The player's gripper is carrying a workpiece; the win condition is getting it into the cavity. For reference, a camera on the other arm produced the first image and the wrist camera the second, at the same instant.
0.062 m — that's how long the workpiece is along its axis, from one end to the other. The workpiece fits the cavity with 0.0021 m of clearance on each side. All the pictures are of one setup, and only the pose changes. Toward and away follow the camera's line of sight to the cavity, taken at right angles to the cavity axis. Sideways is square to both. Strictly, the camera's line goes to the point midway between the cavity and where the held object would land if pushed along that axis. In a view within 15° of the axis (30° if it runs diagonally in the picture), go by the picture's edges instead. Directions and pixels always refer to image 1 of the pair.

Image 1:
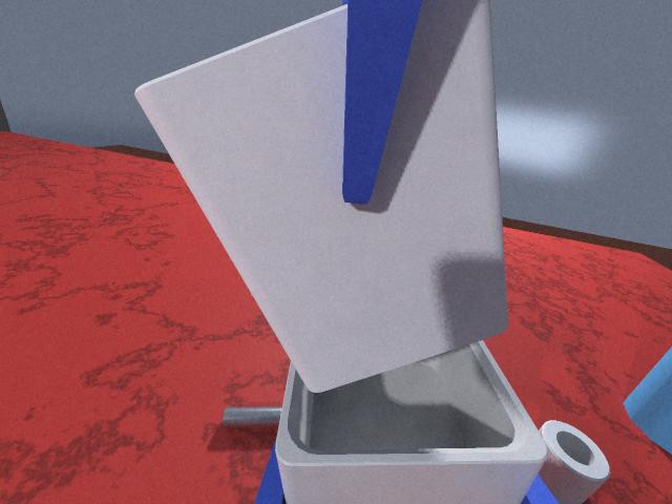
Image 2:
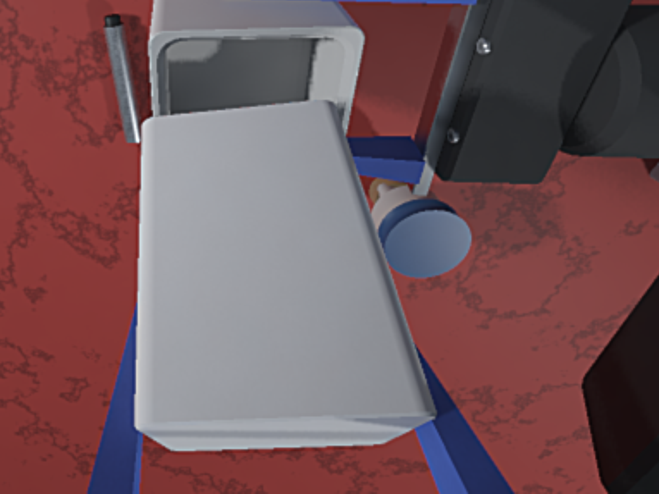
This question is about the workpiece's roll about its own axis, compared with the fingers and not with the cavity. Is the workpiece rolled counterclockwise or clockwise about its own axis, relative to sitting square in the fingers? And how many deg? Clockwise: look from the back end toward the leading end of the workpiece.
counterclockwise, 6°
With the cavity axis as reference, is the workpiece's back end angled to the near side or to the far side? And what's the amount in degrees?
near side, 5°
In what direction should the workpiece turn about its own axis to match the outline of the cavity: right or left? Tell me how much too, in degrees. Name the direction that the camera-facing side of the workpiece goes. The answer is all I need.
left, 6°
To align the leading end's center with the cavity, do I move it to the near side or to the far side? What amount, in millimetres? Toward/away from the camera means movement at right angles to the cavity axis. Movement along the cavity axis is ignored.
near side, 4.5 mm
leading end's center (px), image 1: [382, 299]
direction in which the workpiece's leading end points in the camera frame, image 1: [0.31, 0.83, 0.46]

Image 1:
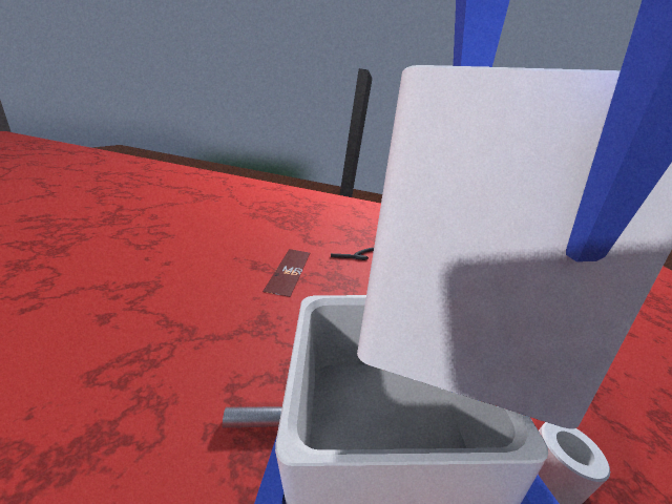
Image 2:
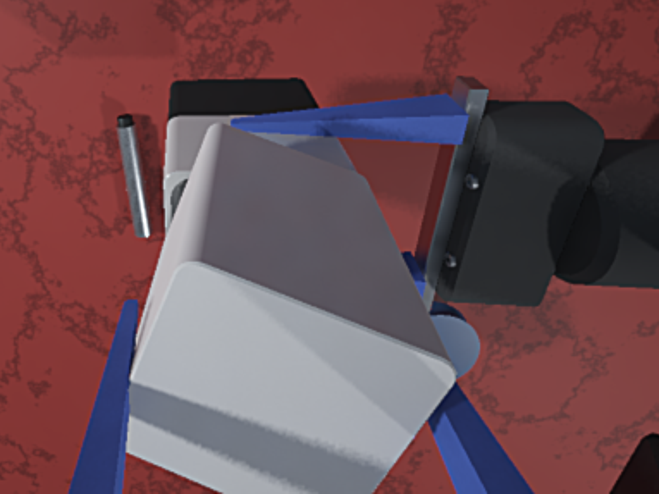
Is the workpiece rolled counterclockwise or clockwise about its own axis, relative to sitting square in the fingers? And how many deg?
clockwise, 20°
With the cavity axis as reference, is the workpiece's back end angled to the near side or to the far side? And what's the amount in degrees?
far side, 10°
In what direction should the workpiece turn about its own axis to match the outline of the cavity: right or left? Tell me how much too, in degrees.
right, 19°
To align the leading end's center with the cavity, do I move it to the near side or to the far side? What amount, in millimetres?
near side, 7.3 mm
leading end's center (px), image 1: [453, 335]
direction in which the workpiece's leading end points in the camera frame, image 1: [-0.11, 0.94, 0.33]
